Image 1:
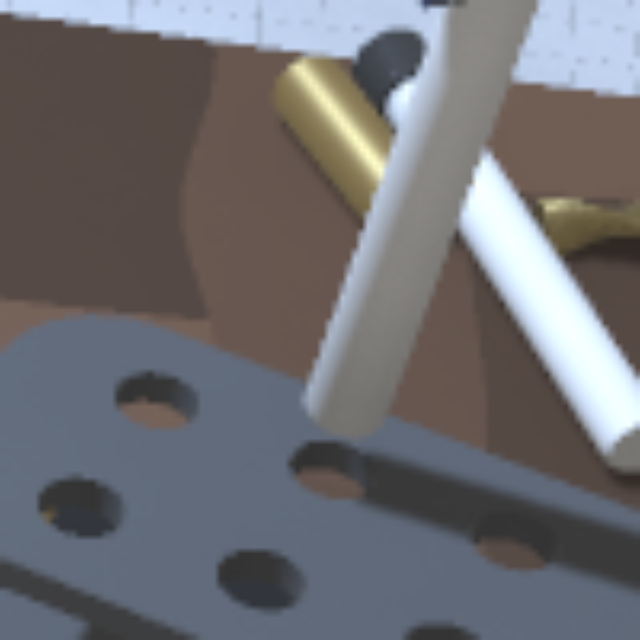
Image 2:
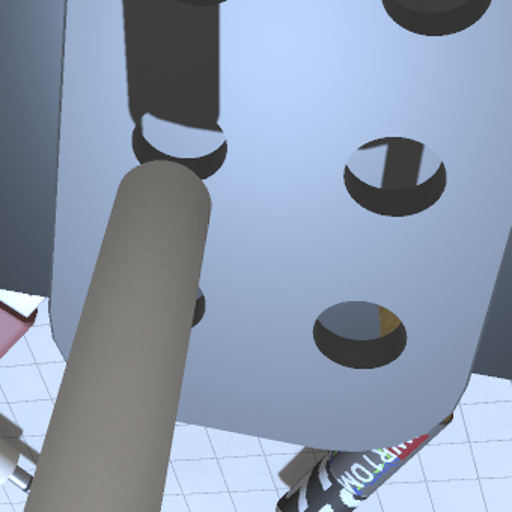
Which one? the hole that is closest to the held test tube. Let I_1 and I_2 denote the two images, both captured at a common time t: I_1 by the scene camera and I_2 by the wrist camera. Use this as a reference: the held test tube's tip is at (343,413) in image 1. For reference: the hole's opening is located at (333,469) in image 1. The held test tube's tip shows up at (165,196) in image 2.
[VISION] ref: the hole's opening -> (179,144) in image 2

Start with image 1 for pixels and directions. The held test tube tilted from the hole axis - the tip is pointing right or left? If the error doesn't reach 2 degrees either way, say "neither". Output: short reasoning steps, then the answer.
Tip at (343,413)
50 mm back along its center line: (455,100)
If it were straight, that would be at (425,95)
The difference has a component of 30.9 px right
At about 8.78 px/mm, that's 30.9 / 8.78 = 3.5 mm
Its rear end leans asin(3.5 / 50) = 4° that way, so its tip points left
So: left

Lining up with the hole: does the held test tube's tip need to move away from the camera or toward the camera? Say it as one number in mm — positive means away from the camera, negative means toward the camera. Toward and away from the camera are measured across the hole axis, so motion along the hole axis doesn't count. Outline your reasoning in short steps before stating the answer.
Image 1: tip at (343,413), hole at (333,469)
Image 2: tip at (165,196), hole at (179,144)
Let g be the gap along the axis, d the offset away from image 1's camera, and s the offset to the right in image 1
s ≈ -0.5 mm
In image 1 it looks 7.1 mm out along the axis: 0.76 g + 0.65 d = 7.1
In image 2 it looks -0.5 mm across the axis (right is positive): -0.97 d - 0.26 s = -0.5
Solving: g = 8.8 mm, d = 0.6 mm
So: -0.6
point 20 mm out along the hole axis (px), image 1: (364,349)
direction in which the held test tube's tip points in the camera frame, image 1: [-0.09, 0.72, 0.69]
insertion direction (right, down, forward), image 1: [-0.02, 0.73, 0.68]
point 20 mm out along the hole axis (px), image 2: (158,261)
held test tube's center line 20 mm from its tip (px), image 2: (137,315)
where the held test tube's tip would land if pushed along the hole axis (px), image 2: (173,148)
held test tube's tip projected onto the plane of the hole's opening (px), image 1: (329,465)

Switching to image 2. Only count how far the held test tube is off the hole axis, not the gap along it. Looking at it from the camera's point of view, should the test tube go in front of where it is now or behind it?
front

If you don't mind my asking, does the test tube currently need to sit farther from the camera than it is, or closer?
closer
